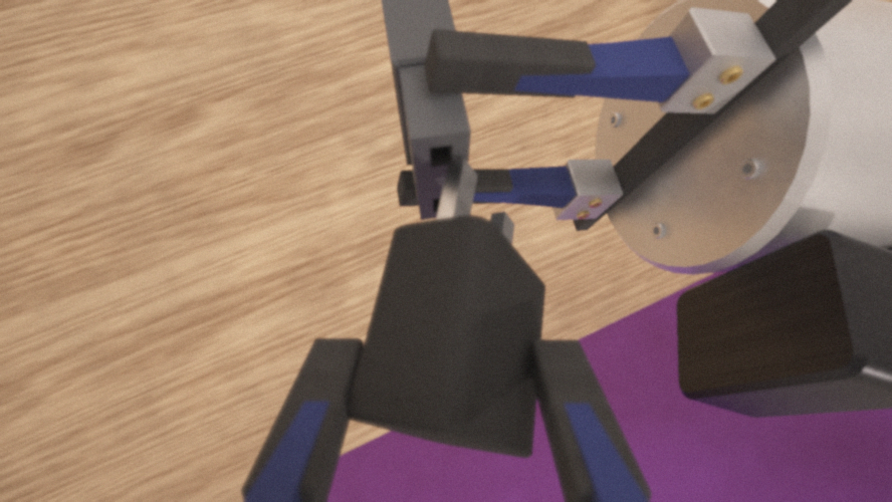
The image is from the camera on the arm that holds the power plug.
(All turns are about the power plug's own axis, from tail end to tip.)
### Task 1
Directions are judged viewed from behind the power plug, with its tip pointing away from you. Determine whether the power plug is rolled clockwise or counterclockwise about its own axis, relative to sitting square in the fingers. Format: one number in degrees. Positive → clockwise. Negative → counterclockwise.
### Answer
-31
